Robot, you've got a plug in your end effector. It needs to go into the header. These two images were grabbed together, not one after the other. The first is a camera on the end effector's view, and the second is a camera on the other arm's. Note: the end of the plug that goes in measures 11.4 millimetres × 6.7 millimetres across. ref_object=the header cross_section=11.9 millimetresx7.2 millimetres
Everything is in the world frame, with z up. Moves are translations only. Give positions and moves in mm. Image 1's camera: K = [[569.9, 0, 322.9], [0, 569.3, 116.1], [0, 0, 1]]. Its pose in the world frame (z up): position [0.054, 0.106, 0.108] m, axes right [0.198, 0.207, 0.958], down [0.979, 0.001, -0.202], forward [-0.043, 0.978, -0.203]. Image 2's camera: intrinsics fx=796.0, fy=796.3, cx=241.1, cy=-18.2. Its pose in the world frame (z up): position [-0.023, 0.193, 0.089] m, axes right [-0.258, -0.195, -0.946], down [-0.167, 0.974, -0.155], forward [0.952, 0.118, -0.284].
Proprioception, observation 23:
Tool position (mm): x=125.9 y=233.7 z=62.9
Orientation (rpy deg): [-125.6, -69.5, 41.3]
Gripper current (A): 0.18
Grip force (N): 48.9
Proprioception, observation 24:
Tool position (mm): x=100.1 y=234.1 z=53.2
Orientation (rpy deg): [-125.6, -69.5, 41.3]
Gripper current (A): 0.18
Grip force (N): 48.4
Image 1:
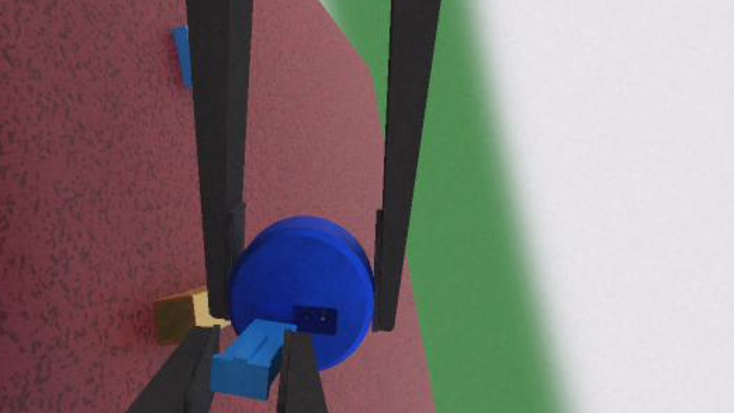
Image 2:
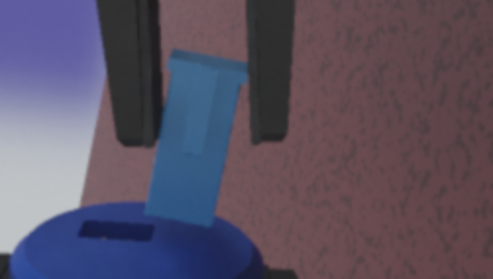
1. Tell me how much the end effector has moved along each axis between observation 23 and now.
x=-25.8 y=0.4 z=-9.7

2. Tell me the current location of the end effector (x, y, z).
x=100.1 y=234.1 z=53.2

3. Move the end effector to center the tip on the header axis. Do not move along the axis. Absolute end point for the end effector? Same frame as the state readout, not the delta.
x=99.0 y=235.2 z=63.7
